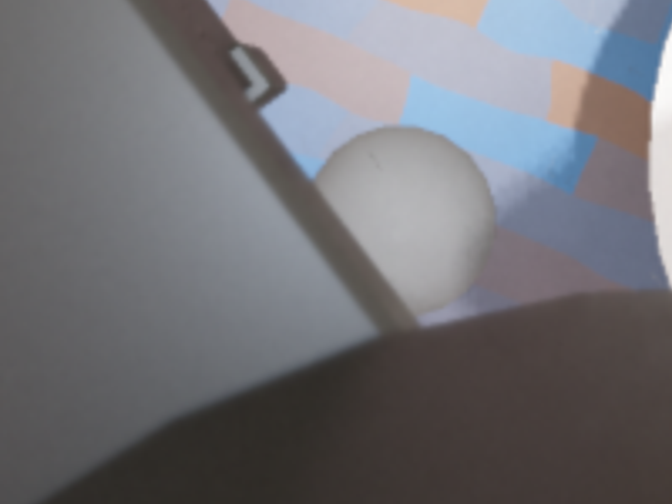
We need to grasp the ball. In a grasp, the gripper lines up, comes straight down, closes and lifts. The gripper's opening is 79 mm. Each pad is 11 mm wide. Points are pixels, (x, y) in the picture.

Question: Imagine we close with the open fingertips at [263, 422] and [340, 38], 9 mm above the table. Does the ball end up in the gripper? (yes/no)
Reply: no
